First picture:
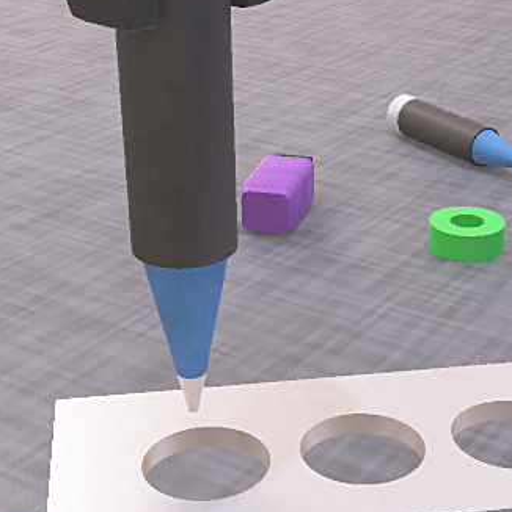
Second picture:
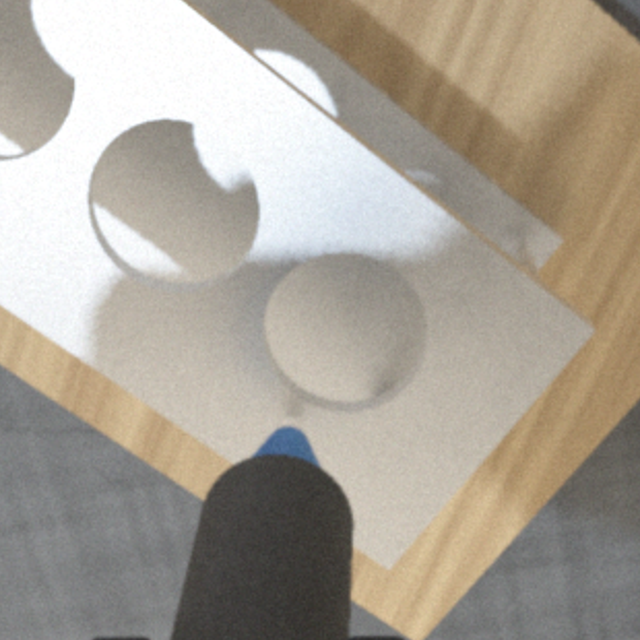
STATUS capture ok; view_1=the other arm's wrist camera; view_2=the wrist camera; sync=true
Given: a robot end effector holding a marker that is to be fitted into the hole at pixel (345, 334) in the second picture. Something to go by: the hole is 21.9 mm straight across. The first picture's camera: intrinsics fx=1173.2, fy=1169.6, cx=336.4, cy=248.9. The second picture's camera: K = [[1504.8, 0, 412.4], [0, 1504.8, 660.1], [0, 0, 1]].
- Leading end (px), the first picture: (193, 410)
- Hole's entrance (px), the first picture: (206, 461)
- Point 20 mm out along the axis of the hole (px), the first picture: (201, 359)
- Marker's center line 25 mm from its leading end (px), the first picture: (187, 286)
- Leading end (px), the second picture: (291, 422)
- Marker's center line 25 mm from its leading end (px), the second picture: (281, 498)
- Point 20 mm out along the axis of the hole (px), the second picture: (340, 388)
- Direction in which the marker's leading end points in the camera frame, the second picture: [-0.02, -0.50, 0.86]
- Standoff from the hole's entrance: 2 mm
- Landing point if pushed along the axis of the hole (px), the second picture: (292, 417)
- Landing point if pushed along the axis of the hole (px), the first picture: (194, 419)
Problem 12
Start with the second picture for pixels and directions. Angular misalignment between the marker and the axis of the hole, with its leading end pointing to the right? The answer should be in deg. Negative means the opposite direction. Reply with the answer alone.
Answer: 0
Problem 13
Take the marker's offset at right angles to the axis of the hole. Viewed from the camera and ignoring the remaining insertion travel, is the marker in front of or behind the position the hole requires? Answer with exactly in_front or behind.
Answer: behind
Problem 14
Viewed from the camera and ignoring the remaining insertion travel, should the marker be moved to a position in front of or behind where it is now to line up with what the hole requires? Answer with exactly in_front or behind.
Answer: in_front
